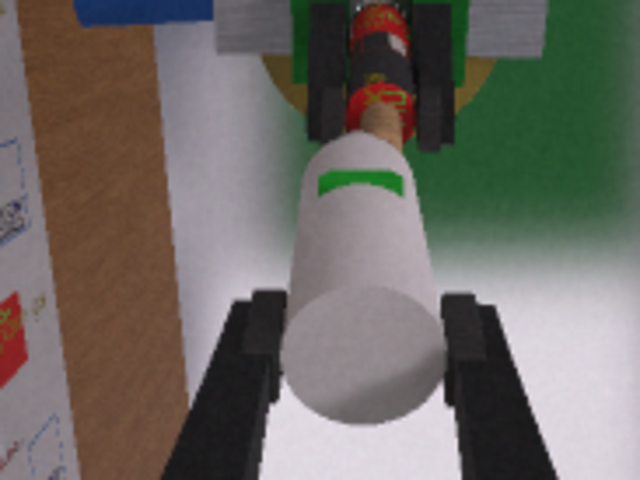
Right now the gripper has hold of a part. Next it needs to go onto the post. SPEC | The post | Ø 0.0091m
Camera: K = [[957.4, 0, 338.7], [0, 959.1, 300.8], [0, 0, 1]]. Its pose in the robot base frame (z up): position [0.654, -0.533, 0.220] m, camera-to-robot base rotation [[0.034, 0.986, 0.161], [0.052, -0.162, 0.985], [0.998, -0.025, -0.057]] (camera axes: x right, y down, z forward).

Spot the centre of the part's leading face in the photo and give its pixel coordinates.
(357, 162)
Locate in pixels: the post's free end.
(380, 153)
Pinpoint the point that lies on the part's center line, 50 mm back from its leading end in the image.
(361, 276)
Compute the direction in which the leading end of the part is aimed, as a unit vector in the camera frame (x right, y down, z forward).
[0.00, -0.50, 0.87]
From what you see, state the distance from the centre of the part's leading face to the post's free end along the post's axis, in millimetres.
4.8 mm
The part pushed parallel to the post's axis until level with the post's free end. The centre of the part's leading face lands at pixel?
(357, 153)
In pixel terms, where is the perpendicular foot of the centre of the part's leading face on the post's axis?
(381, 161)
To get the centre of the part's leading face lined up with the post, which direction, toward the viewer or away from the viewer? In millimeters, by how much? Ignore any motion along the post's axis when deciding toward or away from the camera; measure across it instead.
Toward, 0.2 mm
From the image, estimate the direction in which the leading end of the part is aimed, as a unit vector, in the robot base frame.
[-0.35, 0.94, -0.03]
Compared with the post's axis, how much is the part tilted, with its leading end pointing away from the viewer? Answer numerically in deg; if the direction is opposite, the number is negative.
0
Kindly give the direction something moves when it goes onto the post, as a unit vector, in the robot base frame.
[-0.35, 0.94, -0.01]
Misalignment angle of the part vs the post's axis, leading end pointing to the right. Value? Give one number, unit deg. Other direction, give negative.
-2
